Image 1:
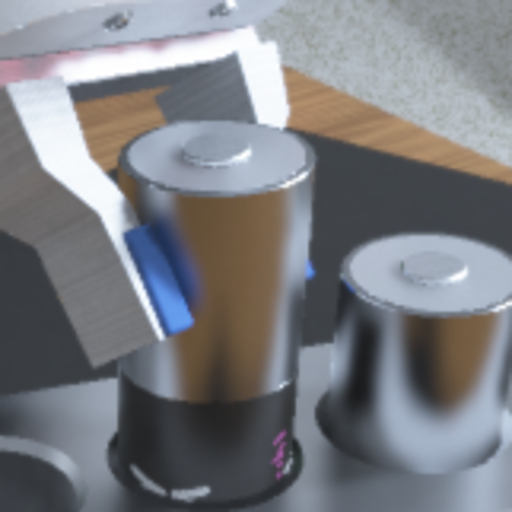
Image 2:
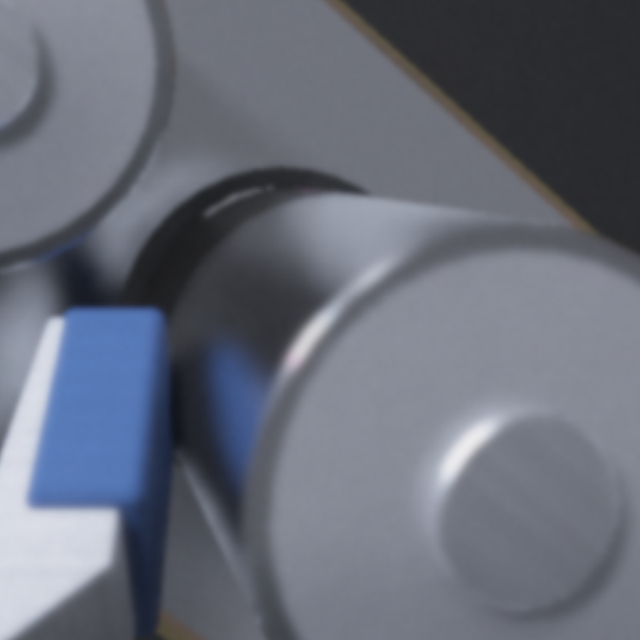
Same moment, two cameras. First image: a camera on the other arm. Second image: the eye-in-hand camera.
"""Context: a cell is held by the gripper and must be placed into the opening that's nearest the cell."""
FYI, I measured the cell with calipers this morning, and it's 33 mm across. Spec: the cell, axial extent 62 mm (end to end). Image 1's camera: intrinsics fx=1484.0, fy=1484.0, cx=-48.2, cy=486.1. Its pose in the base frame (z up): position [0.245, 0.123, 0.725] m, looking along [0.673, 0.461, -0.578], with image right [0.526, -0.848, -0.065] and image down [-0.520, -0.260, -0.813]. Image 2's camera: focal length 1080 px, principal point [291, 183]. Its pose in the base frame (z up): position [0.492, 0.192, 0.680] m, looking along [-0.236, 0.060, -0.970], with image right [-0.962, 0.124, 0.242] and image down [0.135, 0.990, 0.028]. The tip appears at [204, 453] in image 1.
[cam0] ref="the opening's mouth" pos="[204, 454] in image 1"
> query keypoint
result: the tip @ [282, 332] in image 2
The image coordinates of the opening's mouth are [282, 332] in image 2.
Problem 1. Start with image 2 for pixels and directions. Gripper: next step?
It's lined up and straight, so slide it straight in.
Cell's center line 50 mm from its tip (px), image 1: [213, 214]
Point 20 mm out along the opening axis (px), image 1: [207, 365]
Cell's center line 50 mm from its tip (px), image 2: [449, 453]
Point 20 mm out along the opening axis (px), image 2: [330, 366]
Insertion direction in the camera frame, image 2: [-0.24, -0.03, 0.97]
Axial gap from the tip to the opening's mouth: 0 mm
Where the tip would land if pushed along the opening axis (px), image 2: [282, 332]
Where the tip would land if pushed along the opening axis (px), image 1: [204, 454]
